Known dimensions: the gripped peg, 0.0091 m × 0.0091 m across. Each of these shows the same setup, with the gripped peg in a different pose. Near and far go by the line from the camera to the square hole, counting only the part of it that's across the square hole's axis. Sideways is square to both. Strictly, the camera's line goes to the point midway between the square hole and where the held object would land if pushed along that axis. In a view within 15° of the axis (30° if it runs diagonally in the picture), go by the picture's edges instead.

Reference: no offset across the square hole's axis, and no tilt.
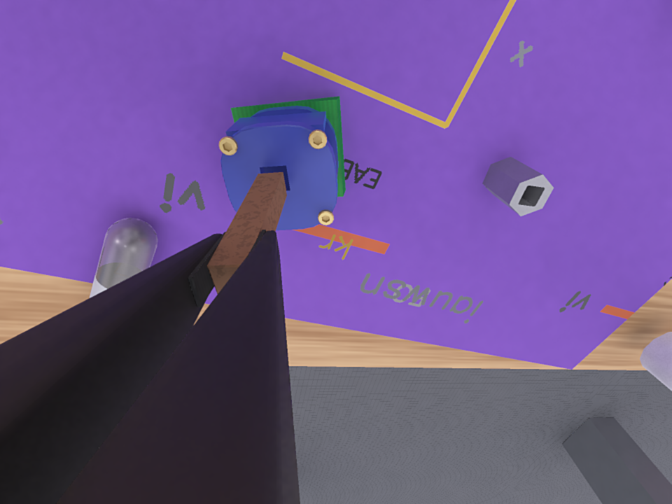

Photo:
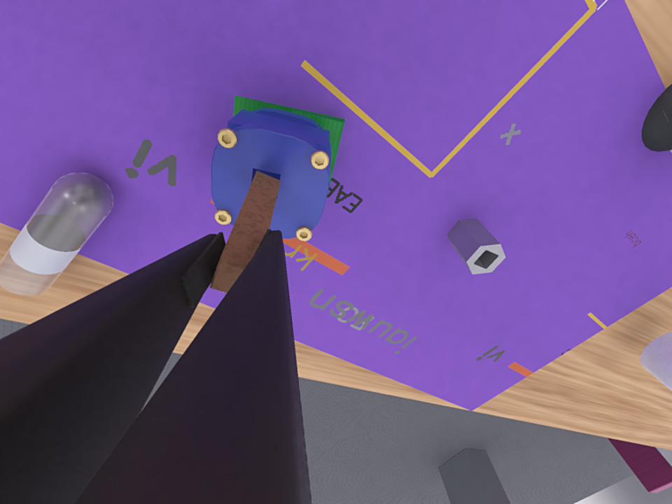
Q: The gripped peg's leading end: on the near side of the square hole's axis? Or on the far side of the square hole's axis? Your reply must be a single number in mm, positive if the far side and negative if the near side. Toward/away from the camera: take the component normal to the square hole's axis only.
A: +0.4

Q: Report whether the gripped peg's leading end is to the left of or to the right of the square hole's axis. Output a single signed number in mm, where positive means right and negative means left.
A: +0.2
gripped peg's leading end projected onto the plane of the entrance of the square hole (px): (265, 185)
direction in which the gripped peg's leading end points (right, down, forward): [-0.05, -0.55, 0.83]
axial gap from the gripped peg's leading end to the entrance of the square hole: 0.8 mm

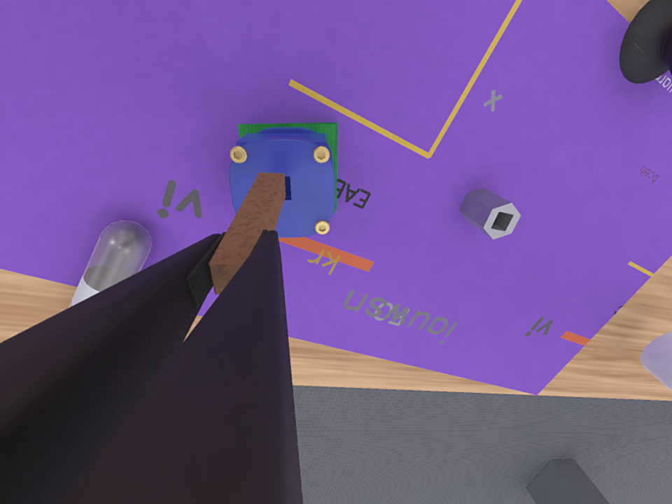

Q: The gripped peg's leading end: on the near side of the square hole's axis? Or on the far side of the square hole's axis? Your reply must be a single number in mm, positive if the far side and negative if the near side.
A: -5.3

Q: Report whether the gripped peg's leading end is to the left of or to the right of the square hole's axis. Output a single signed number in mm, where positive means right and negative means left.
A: -2.6
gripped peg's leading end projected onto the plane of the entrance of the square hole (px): (277, 174)
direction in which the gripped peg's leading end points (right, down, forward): [0.02, -0.57, 0.82]
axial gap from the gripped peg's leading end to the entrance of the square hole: 13.5 mm

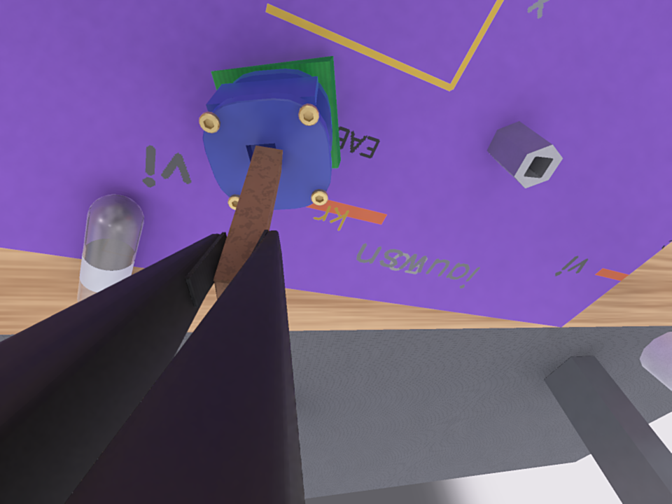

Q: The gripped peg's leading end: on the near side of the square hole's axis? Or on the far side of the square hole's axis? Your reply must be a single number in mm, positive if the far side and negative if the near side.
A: -0.9

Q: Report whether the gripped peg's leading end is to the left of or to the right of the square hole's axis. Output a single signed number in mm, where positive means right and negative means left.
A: +1.9
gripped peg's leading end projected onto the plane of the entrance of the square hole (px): (269, 157)
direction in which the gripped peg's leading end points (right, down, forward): [0.02, -0.76, 0.65]
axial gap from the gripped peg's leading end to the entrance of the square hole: 0.6 mm

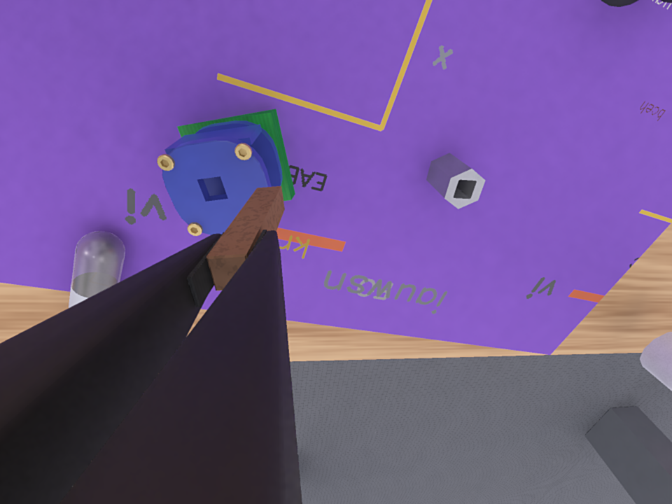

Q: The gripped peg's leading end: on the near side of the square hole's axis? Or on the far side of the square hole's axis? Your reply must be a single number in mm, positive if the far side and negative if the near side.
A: -18.8

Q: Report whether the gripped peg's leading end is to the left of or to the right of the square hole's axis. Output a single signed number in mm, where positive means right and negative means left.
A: +20.8
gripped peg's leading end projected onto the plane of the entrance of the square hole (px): (277, 182)
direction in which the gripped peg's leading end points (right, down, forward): [-0.01, -0.45, 0.89]
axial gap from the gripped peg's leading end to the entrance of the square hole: 15.5 mm

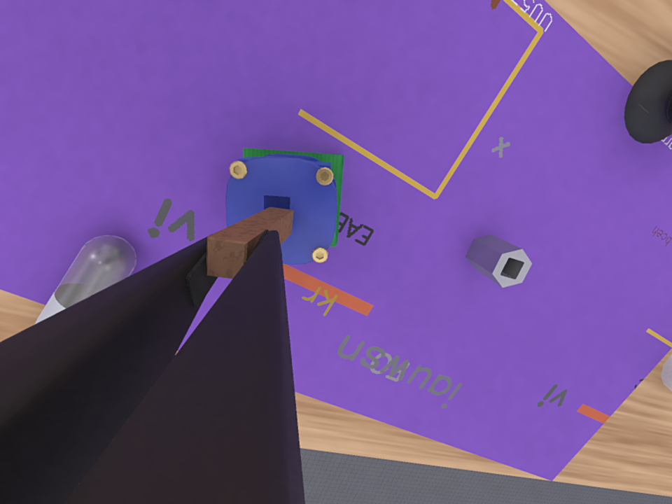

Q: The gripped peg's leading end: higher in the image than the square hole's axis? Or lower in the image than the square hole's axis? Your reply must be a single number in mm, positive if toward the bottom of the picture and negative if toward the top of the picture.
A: +3.9

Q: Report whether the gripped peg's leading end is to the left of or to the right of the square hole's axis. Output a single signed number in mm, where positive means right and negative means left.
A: +1.8
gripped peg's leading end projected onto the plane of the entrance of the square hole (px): (282, 218)
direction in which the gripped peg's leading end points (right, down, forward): [0.06, -0.25, 0.97]

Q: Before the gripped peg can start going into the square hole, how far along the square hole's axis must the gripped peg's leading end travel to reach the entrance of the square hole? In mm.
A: Can't tell exactly from nearly end-on: about 0 to 13 mm. A side view would help.

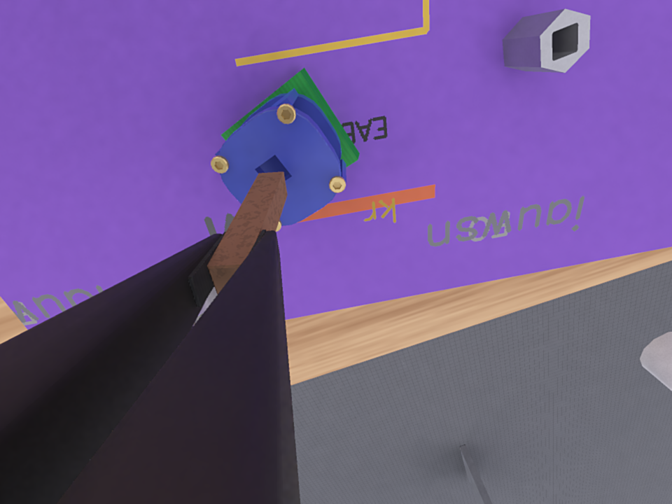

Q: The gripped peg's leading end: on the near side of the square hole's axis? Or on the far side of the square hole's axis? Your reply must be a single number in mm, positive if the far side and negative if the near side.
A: +0.9

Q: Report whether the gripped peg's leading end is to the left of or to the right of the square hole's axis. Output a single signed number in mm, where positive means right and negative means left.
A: +1.7
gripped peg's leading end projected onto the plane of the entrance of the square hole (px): (276, 176)
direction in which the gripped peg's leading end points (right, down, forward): [0.02, -0.57, 0.82]
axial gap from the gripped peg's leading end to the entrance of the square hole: 6.9 mm

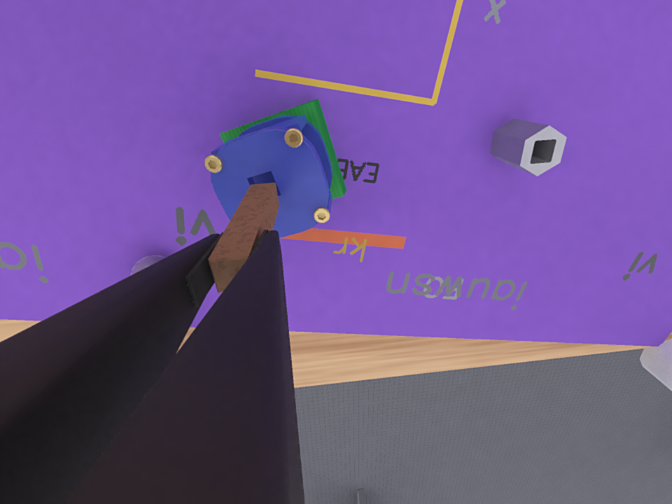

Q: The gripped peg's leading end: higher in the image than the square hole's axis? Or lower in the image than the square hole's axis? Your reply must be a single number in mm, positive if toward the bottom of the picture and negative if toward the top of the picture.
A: +1.3

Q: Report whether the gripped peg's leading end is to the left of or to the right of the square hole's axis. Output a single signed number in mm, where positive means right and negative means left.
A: +1.6
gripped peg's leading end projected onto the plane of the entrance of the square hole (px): (268, 190)
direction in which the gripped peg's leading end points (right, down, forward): [-0.05, -0.48, 0.88]
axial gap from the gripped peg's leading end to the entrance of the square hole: 5.4 mm
